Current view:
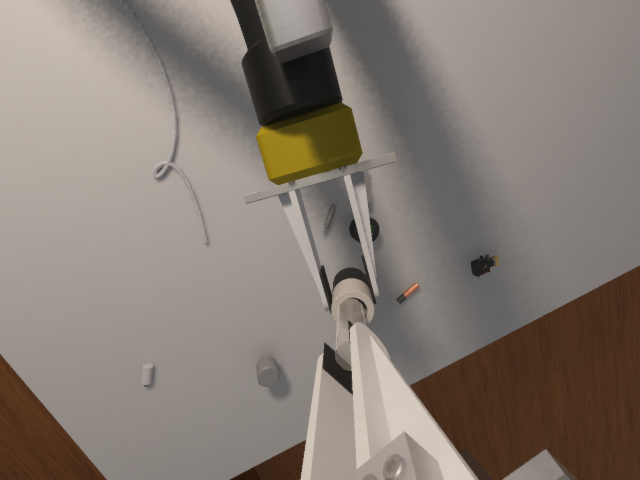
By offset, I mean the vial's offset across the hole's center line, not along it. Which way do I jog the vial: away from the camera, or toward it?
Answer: away
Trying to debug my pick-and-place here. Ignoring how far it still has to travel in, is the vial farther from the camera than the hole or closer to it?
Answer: Closer
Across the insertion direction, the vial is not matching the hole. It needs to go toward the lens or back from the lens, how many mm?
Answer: Back from the lens, 1 mm.
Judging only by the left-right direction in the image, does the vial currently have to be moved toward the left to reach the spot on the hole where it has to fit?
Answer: No
